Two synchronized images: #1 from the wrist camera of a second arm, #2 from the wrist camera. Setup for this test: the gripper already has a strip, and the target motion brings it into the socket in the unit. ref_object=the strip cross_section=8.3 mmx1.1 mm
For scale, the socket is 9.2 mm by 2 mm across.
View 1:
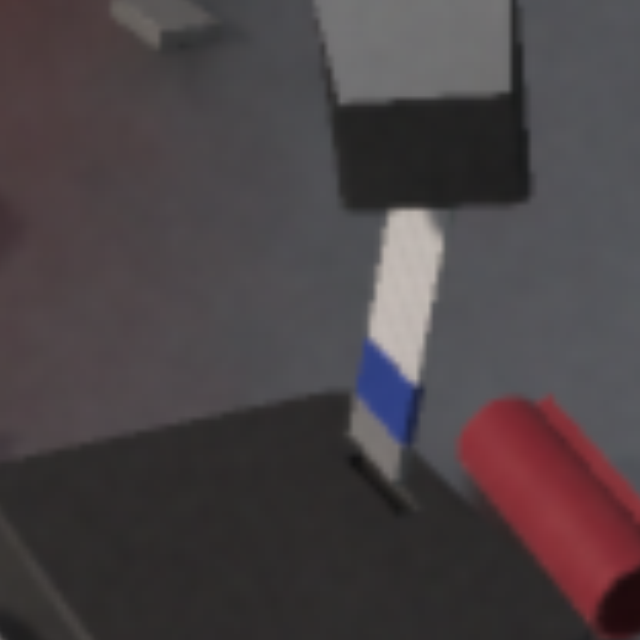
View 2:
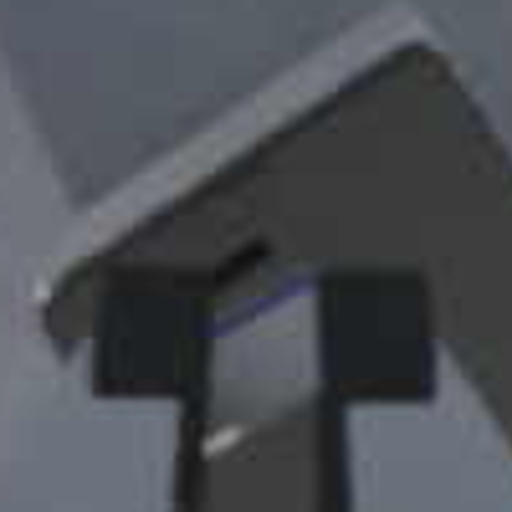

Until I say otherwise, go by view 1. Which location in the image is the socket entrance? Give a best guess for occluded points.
(380, 481)
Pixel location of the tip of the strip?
(376, 457)
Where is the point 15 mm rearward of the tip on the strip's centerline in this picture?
(404, 308)
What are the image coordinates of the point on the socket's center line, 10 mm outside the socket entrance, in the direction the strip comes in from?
(398, 387)
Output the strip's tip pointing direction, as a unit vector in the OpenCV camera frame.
[-0.07, 0.73, 0.68]
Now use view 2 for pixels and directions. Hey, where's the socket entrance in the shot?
(220, 274)
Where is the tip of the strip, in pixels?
(265, 297)
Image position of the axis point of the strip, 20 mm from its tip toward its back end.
(264, 340)
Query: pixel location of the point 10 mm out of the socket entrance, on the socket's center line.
(217, 293)
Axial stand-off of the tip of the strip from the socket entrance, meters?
0.0050 m
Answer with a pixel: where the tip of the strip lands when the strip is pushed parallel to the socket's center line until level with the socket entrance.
(265, 287)
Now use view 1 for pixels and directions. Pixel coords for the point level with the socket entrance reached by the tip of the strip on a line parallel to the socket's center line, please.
(367, 503)
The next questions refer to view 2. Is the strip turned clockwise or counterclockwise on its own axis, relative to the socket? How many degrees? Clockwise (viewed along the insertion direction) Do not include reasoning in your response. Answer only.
4 degrees clockwise
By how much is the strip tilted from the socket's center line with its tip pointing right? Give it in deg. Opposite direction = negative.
0
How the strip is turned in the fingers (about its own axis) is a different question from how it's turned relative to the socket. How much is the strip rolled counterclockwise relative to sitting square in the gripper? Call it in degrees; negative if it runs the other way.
31
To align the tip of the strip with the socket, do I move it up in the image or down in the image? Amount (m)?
0.0010 m up
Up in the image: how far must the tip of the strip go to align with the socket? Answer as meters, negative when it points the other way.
0.0010
